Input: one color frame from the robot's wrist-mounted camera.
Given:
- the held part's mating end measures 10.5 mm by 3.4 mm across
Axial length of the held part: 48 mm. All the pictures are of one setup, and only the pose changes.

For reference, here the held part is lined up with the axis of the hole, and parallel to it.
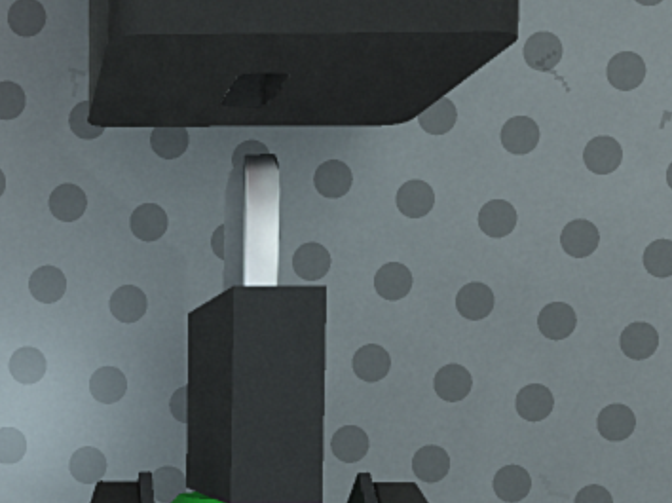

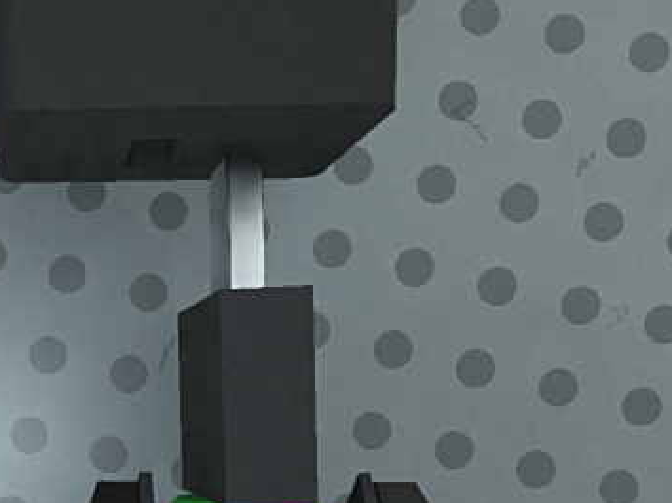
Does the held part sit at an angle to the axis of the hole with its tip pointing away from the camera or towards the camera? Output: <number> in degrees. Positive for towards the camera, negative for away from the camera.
1

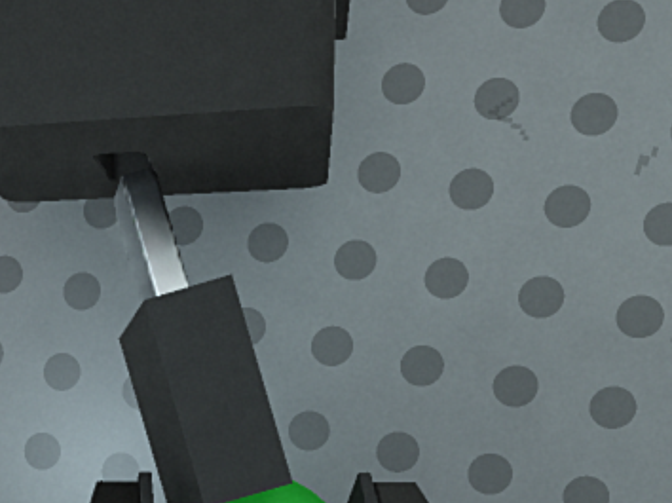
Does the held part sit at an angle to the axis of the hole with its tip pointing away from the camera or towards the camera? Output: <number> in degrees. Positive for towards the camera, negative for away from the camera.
-1
